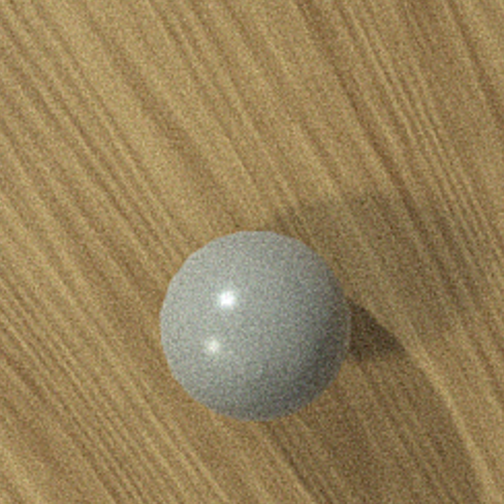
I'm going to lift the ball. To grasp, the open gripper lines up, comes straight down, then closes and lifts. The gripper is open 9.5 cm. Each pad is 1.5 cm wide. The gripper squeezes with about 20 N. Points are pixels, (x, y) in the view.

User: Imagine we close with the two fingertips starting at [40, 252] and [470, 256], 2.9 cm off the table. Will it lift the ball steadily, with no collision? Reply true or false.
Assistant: false
